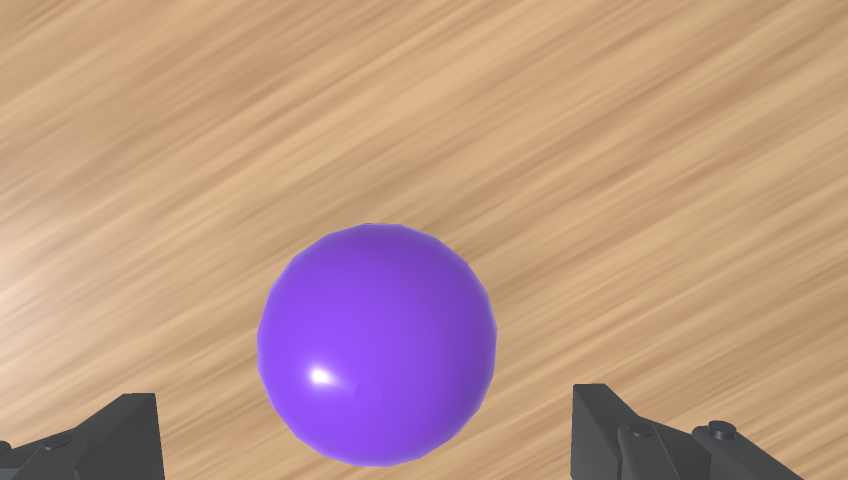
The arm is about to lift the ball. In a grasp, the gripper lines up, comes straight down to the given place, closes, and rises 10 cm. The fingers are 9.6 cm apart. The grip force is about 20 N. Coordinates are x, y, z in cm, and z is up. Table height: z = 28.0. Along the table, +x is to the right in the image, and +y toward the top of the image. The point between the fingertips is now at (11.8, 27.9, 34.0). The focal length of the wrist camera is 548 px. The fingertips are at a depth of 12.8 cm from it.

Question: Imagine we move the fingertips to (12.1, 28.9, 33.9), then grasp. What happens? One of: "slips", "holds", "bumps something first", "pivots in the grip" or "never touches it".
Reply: slips

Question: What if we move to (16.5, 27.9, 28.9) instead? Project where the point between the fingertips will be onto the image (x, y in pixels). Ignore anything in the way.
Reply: (524, 351)

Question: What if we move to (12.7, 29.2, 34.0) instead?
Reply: (404, 380)

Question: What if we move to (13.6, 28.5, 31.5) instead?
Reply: (439, 364)

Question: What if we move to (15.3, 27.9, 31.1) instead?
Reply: (498, 380)

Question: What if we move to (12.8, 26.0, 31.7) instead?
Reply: (412, 454)

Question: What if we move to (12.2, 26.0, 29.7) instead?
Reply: (393, 418)

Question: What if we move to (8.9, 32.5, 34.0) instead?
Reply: (230, 241)
